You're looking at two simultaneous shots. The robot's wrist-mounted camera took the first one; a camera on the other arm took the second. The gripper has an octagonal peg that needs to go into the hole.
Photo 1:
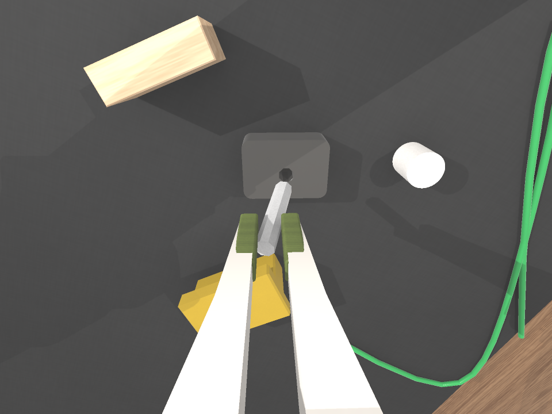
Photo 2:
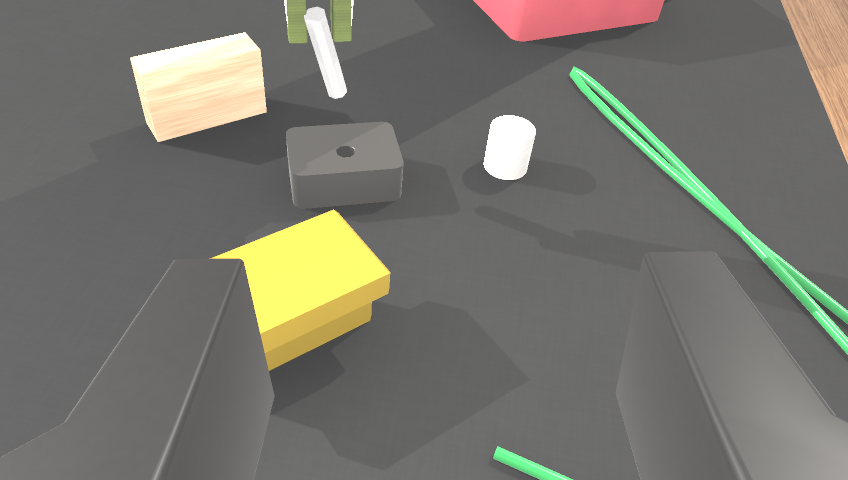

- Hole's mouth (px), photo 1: (286, 175)
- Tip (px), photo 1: (283, 188)
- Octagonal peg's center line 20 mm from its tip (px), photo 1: (275, 215)
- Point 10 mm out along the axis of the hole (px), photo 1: (287, 181)
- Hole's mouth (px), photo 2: (345, 151)
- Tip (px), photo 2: (337, 91)
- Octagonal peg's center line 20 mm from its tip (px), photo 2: (326, 54)
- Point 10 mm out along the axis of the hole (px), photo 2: (345, 132)
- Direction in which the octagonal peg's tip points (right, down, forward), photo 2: [0.10, 0.50, 0.86]
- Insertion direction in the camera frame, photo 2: [-0.08, 0.71, 0.70]
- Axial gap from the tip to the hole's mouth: 27.6 mm
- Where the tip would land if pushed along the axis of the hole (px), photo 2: (338, 146)
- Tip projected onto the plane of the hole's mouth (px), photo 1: (281, 168)

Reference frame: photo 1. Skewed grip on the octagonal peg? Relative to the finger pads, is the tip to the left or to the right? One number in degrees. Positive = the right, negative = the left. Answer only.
13

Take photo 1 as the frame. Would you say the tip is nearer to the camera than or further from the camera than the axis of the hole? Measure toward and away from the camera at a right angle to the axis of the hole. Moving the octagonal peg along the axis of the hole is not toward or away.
Nearer

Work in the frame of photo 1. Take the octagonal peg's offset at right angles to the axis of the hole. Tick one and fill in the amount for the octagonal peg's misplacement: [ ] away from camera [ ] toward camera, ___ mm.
Toward camera, 4.1 mm

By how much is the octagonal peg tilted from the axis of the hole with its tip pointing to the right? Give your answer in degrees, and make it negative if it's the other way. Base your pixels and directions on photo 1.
15

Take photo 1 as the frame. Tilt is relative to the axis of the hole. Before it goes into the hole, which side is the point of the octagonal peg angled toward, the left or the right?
It's angled toward the right.

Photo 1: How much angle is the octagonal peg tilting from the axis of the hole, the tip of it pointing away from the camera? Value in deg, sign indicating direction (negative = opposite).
-11

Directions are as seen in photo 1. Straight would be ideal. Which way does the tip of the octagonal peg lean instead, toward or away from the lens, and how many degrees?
Toward the lens, 11°

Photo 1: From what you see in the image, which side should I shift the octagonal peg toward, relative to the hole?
The right

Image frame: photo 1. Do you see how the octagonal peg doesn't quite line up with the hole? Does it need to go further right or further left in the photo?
It needs to go further right.

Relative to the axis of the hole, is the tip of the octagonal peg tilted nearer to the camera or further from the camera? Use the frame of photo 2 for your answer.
Further

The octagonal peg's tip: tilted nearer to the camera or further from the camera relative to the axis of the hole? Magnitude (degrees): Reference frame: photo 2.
14° further
